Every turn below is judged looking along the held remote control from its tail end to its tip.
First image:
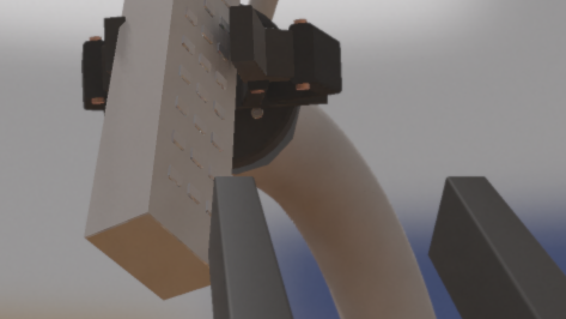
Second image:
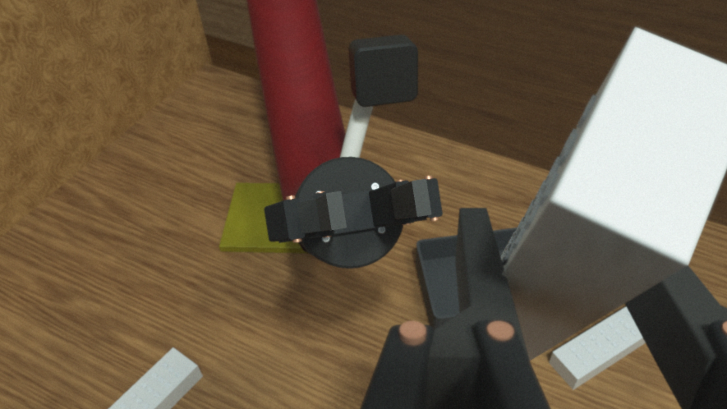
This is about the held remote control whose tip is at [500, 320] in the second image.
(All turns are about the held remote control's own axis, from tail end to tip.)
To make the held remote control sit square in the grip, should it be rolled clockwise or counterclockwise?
counterclockwise
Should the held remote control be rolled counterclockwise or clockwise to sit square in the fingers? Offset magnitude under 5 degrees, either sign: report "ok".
counterclockwise
